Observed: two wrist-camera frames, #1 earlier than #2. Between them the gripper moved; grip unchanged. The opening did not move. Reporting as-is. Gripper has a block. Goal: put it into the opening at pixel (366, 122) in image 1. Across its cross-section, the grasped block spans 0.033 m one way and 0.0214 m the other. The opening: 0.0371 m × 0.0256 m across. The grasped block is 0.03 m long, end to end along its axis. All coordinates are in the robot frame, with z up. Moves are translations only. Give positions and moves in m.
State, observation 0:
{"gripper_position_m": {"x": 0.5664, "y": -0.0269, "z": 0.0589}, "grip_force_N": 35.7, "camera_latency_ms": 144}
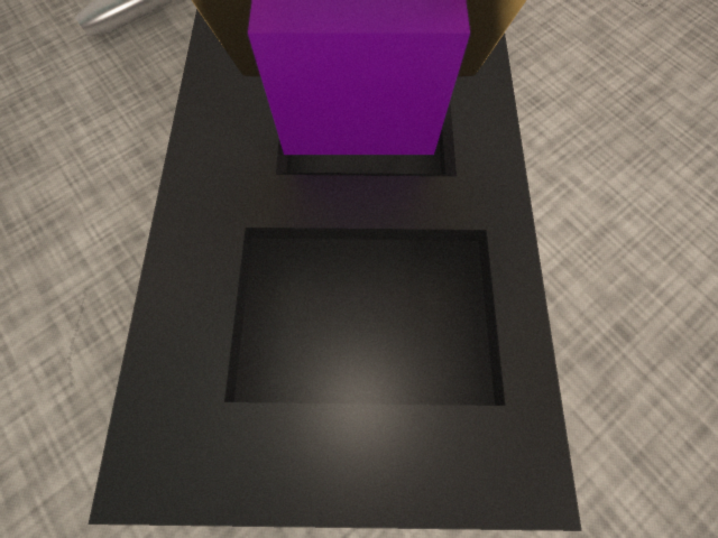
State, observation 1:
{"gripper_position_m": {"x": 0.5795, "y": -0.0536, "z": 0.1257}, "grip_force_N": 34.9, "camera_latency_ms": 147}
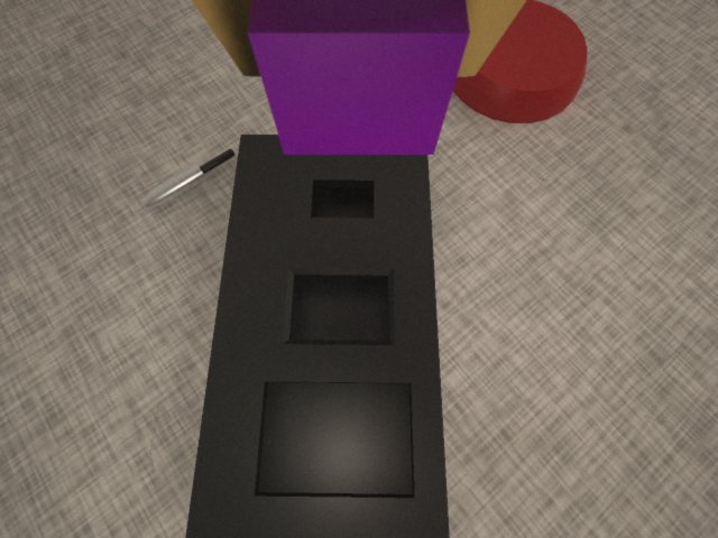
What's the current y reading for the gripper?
-0.0536
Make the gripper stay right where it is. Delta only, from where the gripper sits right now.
{"x": 0.0000, "y": 0.0000, "z": 0.0000}
